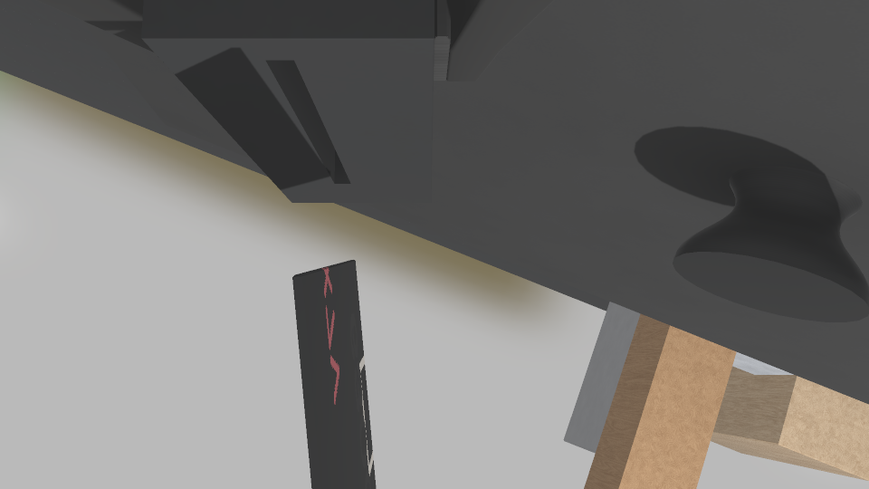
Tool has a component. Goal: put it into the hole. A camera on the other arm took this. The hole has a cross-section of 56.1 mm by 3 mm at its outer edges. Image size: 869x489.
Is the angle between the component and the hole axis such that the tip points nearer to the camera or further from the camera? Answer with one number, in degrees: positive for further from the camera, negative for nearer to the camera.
-8
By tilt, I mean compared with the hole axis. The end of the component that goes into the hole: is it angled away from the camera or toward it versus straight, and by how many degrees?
Toward the camera, 8°
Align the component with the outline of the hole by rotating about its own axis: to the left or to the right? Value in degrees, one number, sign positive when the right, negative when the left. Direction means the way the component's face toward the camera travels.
0
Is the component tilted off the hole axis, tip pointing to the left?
Yes
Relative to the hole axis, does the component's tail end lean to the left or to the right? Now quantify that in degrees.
Right, 6°
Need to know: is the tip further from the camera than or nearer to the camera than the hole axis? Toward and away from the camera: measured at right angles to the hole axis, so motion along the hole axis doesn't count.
Nearer
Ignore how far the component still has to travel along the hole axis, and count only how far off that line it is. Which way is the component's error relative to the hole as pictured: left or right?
Right
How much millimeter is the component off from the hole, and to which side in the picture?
2.1 mm to the right
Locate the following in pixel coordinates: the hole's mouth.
(319, 138)
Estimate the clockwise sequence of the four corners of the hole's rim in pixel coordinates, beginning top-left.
(265, 60), (294, 60), (350, 183), (334, 183)
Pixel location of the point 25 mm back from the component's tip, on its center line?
(349, 454)
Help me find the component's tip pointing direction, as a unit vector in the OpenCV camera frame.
[-0.09, -1.00, 0.00]
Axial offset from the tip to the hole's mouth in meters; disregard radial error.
0.0187 m
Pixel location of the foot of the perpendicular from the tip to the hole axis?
(316, 269)
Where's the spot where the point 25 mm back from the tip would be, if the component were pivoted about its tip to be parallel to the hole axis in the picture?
(328, 461)
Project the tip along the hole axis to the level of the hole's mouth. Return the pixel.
(335, 127)
